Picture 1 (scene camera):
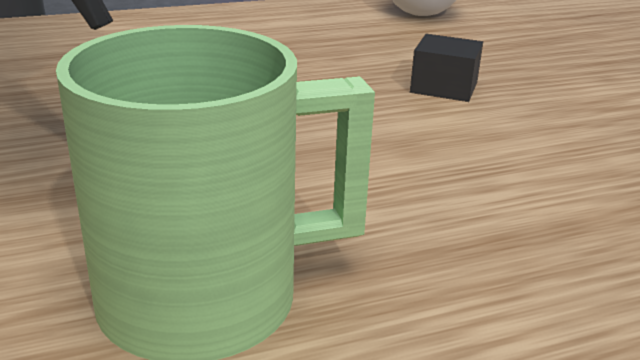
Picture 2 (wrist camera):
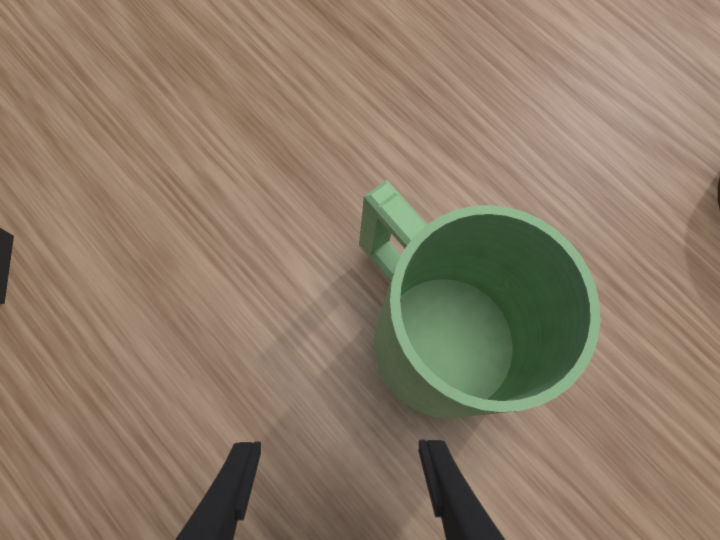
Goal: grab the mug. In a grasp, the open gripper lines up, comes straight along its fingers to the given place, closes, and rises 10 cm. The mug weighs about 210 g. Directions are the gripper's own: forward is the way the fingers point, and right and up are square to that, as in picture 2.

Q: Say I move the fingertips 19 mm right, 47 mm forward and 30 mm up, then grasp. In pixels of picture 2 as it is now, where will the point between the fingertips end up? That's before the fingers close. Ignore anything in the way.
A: (388, 313)

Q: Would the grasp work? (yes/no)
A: yes
